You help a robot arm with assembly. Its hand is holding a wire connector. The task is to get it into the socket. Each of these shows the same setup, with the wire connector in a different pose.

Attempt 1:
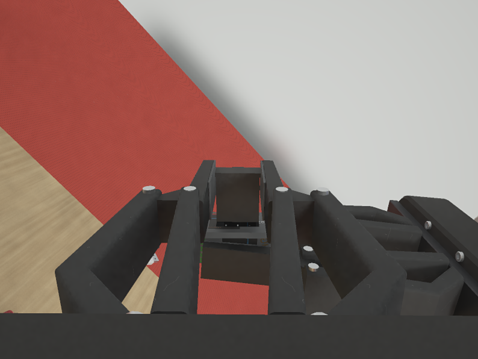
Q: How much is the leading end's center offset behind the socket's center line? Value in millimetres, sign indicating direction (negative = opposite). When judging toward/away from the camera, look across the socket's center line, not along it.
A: -0.1
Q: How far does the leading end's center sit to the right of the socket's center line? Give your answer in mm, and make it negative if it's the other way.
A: 0.0
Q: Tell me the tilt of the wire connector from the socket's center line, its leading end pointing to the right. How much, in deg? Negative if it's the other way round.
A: 0
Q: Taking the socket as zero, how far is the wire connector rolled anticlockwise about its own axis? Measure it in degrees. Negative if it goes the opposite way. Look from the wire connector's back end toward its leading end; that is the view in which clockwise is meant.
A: 0
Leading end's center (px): (237, 218)
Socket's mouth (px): (237, 222)

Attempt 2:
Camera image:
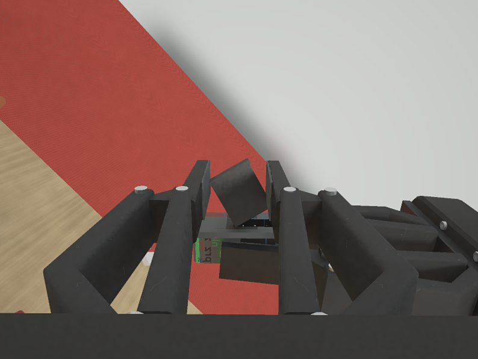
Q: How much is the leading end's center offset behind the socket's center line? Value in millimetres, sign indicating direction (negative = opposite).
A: -2.7
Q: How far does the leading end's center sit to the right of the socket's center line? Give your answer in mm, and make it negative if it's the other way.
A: -0.8
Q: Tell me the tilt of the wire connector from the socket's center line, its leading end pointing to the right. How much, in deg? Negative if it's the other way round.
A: +30
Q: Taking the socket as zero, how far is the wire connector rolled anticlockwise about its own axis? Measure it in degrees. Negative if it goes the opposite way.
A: +8
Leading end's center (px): (253, 214)
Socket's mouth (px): (255, 222)

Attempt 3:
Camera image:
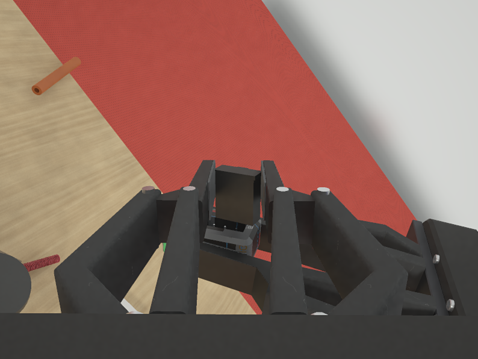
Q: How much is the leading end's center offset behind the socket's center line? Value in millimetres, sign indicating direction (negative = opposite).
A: -1.3
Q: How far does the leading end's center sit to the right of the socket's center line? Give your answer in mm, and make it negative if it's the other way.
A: +6.3
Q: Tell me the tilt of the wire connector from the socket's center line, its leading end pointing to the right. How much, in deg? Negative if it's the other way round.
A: +2
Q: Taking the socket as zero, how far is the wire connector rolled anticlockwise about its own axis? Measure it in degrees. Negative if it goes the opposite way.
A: -12
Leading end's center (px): (237, 218)
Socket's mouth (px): (225, 223)

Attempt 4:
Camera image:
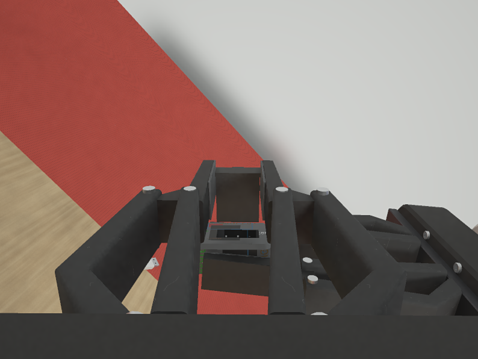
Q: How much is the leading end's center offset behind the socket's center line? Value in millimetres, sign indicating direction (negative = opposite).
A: 0.0
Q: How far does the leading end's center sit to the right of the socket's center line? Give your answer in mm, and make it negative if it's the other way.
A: 0.0
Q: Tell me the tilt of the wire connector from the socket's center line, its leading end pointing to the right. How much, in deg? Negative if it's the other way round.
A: 0
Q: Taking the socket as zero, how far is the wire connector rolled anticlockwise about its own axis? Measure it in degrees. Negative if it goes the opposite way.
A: 0
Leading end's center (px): (237, 218)
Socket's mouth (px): (237, 233)

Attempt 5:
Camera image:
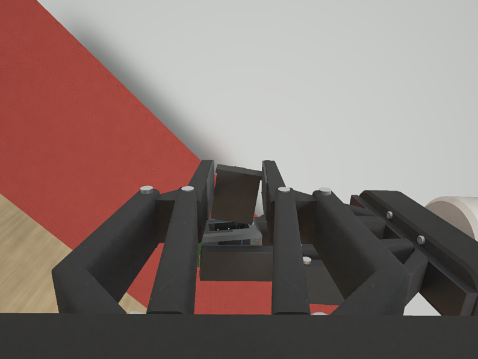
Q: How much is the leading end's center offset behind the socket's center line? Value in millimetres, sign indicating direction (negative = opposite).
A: -12.8
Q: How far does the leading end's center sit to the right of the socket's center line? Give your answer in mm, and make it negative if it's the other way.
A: +1.6
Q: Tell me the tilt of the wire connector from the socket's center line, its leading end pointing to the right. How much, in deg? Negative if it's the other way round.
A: -9
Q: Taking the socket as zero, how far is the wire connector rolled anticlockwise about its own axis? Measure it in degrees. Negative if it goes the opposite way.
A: -12
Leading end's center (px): (231, 218)
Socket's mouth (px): (228, 225)

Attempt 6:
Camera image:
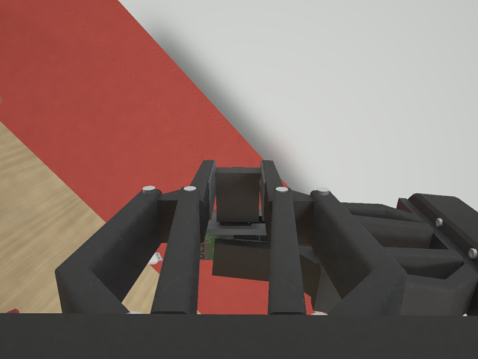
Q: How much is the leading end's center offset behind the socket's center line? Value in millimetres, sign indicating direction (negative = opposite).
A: +0.4
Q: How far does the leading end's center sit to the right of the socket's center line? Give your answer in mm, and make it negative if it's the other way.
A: -5.6
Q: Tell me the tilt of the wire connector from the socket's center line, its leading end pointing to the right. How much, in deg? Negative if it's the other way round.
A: 0
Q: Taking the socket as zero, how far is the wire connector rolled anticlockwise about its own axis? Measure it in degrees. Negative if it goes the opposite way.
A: 0
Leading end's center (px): (237, 218)
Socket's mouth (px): (248, 219)

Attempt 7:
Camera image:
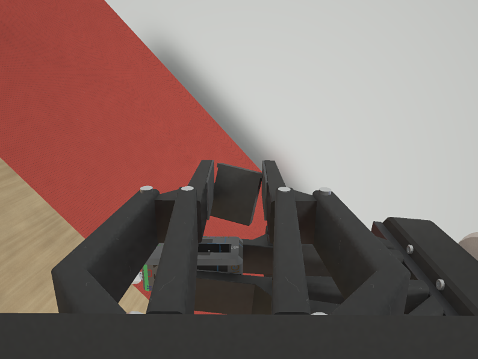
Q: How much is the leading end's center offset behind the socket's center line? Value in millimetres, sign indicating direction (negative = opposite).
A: +6.1
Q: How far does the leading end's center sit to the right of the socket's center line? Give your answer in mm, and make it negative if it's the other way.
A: +10.6
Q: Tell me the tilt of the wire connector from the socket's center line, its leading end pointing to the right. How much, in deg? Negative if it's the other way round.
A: -13
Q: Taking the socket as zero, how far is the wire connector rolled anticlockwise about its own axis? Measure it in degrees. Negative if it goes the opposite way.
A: -12
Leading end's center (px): (230, 219)
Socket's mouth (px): (208, 248)

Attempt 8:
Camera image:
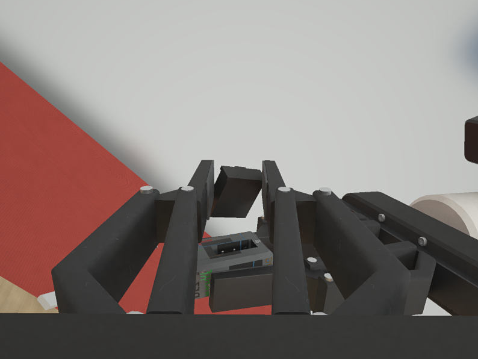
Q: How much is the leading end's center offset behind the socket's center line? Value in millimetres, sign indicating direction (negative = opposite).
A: +14.1
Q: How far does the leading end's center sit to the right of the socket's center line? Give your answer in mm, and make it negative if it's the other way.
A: -4.5
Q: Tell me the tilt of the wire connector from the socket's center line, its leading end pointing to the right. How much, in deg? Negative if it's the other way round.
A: -22
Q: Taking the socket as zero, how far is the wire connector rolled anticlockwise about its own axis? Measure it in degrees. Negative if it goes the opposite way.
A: +6
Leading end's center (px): (225, 212)
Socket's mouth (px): (234, 246)
